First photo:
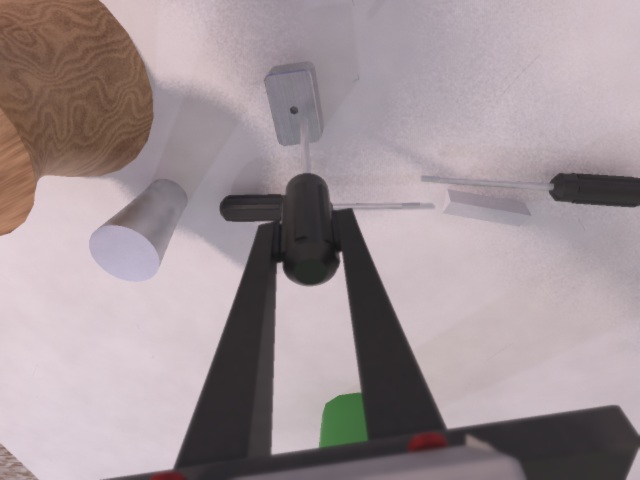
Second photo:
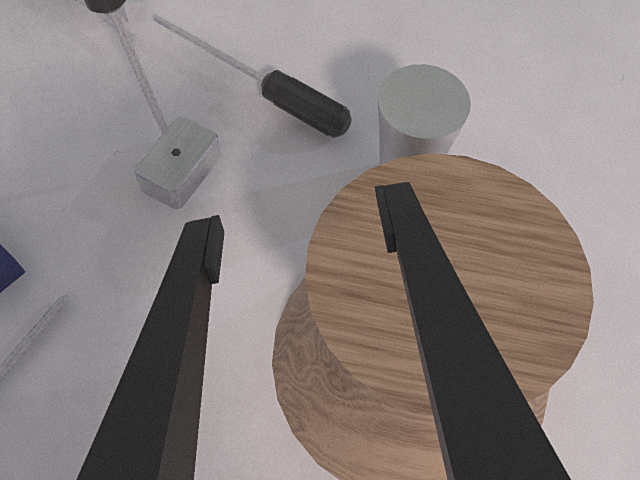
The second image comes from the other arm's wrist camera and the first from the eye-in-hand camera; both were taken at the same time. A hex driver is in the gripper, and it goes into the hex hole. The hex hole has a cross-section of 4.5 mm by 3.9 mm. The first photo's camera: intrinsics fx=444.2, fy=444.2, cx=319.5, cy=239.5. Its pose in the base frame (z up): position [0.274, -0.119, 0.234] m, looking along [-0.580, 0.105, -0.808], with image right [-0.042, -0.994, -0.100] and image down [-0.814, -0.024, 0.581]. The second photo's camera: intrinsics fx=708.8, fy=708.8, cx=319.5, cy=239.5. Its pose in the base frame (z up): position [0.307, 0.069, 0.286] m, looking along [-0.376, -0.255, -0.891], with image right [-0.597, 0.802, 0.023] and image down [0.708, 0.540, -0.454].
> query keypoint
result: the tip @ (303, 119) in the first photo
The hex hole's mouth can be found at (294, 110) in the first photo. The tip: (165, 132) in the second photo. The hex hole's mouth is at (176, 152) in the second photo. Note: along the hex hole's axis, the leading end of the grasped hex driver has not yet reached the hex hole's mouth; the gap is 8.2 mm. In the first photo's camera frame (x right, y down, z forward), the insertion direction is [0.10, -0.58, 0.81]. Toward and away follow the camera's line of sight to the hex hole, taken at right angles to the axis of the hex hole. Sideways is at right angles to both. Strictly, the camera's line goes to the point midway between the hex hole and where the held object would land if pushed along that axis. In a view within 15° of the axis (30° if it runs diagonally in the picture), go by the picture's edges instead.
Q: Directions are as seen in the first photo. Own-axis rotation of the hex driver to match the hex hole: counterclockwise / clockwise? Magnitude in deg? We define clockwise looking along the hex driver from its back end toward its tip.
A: Can't tell exactly from this view: somewhere between 28 degrees clockwise and 2 degrees counterclockwise. A closer look or another angle would help.
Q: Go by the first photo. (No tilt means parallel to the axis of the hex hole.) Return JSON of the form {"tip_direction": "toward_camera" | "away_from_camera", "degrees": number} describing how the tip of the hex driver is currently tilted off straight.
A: {"tip_direction": "away_from_camera", "degrees": 4}
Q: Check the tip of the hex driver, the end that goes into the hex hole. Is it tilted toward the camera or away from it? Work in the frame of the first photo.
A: Away from it
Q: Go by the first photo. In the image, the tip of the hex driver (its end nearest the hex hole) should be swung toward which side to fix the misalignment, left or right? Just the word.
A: right
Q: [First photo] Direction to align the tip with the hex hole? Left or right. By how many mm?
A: 6.0 mm left
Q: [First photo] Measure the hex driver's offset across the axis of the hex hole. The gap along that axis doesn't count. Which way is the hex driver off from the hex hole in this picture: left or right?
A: right
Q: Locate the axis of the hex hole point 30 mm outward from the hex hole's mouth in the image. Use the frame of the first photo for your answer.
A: (283, 134)
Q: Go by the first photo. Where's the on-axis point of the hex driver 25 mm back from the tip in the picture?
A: (304, 140)
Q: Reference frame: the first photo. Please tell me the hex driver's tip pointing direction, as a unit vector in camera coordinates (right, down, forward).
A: [-0.04, -0.57, 0.82]
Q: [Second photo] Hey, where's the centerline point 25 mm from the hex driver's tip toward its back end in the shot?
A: (147, 92)
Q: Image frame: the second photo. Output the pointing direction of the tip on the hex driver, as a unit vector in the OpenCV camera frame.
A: [0.10, 0.52, 0.85]
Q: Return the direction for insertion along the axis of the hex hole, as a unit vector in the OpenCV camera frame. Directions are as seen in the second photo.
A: [-0.02, 0.45, 0.89]
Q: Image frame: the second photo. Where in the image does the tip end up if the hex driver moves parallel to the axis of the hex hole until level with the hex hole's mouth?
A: (168, 143)
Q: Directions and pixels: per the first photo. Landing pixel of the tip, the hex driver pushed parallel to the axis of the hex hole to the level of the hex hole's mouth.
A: (306, 113)
